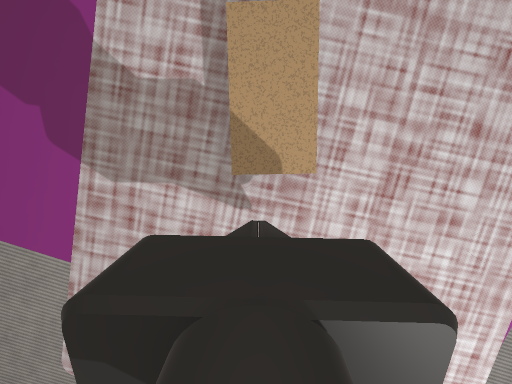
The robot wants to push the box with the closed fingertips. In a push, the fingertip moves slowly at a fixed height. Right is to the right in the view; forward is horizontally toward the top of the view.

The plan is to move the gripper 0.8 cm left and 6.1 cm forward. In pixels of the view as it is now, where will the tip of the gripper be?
(248, 146)

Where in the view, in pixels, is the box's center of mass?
(272, 99)

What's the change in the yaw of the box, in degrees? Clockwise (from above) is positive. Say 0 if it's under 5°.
6

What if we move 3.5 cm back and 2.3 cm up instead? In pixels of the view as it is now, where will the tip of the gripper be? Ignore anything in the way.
(258, 279)

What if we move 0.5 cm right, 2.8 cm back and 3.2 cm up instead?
(265, 277)

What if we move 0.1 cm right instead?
(259, 223)
